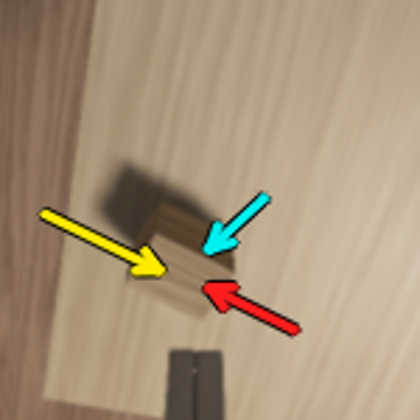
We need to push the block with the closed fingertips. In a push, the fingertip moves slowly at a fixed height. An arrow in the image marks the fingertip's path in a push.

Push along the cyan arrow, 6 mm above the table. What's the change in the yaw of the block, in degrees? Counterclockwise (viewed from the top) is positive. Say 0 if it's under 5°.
-42
